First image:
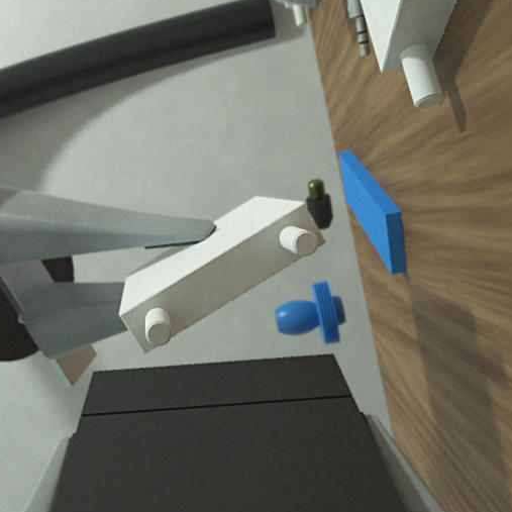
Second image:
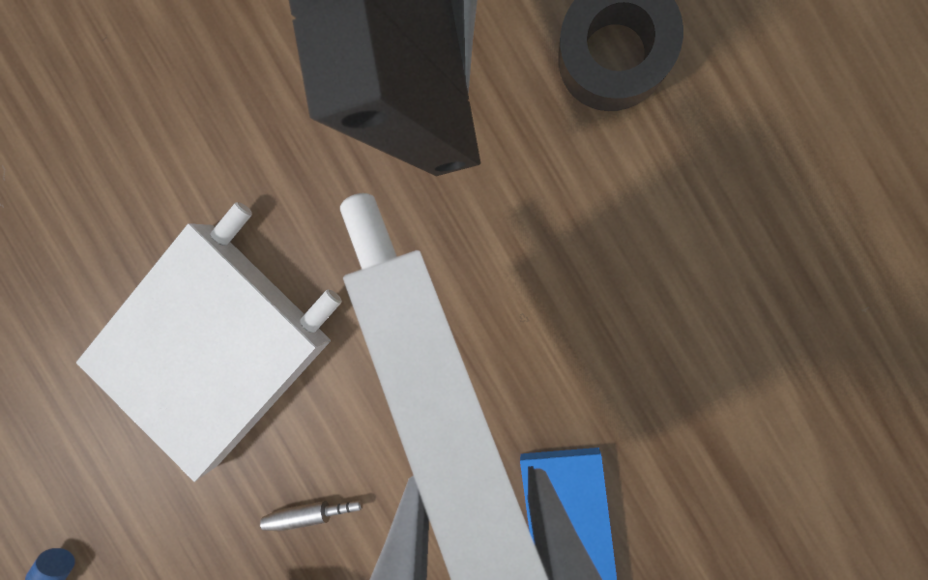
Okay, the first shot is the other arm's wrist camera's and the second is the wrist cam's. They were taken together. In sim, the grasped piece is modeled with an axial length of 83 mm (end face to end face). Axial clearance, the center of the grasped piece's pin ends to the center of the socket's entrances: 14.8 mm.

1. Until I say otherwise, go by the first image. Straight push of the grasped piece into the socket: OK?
Not yet. Tilt the grasped piece's tail end 6 degrees right and 13 degrees towards the camera, pivoting on its tip. Twist it 26 degrees counterclockwise, as seen from its tail end. Move the grasped piece 7 mm left and 17 mm away from the camera. Then guide it straight in.
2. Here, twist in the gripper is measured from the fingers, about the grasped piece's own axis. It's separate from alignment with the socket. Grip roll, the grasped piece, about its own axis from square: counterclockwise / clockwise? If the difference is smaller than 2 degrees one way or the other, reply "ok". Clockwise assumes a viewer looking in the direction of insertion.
clockwise
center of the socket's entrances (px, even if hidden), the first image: (214, 384)
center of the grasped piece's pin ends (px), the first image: (232, 288)
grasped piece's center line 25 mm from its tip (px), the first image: (219, 272)
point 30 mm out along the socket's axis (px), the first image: (210, 323)
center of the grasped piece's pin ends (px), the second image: (366, 237)
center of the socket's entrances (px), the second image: (415, 147)
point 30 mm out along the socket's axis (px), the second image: (441, 291)
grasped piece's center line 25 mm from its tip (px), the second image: (405, 340)
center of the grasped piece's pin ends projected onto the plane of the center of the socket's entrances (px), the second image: (355, 173)
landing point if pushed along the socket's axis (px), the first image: (237, 316)
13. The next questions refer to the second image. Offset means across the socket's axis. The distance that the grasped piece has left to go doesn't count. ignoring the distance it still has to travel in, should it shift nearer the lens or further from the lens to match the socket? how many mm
nearer the lens, 13 mm
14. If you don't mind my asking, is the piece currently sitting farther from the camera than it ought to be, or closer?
farther
